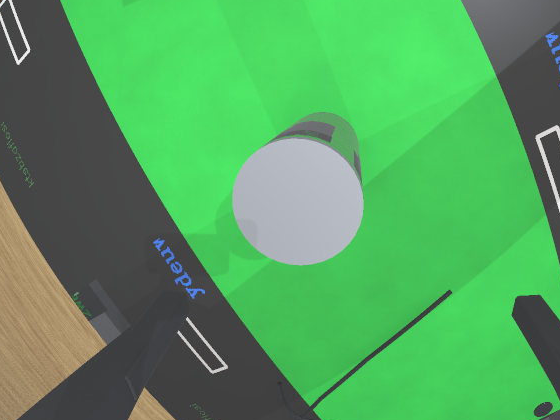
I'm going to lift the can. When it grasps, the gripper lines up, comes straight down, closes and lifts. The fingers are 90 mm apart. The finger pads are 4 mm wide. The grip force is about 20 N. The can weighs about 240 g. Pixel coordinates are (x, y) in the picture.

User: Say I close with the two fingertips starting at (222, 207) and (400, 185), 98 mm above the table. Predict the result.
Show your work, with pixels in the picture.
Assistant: Way in: clear.
The fingers overlap it by 36 mm from their tips.
Width at the pads: 51 mm
Once gripped, the pads press on it about 10° from head-on.
Weight: about 240 g
Center of mass: (313, 168), 8 mm horizontally from the middle of where it's gripped
The pads can hold that.
Answer: It's held firmly, and lifts cleanly.
